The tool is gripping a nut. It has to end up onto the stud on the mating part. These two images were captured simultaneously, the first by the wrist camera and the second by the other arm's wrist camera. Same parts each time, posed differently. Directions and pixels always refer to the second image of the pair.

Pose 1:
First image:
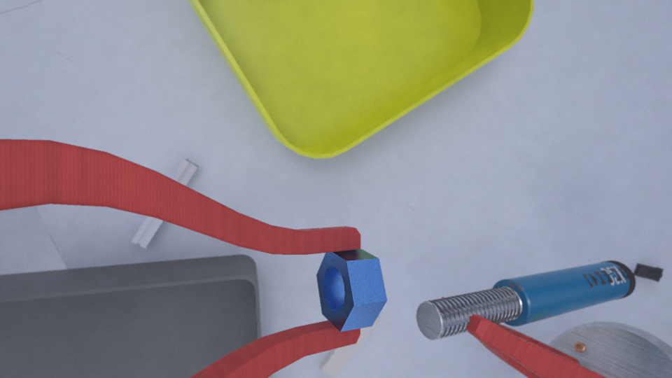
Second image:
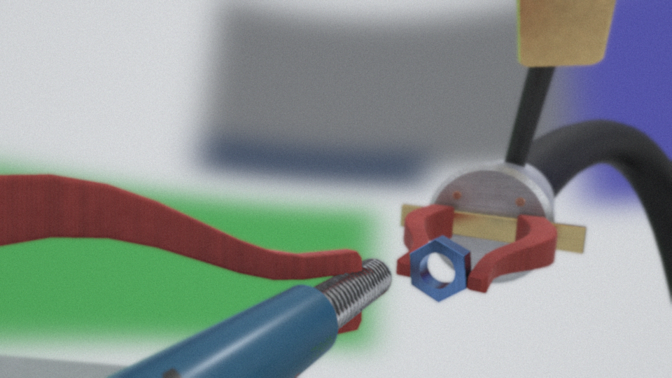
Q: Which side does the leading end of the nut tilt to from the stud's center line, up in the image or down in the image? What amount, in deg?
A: Up, 3°

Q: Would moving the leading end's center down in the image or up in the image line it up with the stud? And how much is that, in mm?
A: Up, 2.3 mm

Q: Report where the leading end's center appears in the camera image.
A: (436, 270)

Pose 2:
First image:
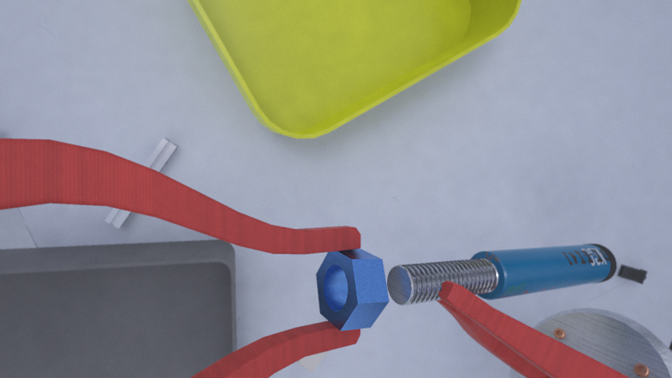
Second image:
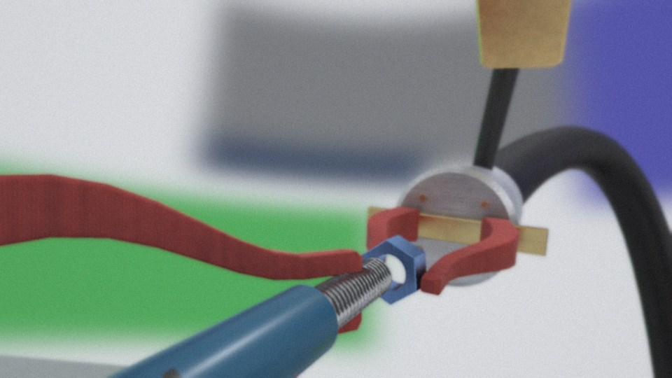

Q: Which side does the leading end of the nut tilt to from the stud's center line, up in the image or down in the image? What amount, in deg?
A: Up, 1°

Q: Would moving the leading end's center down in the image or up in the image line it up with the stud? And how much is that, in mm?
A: Up, 1.7 mm

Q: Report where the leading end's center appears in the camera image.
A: (388, 272)
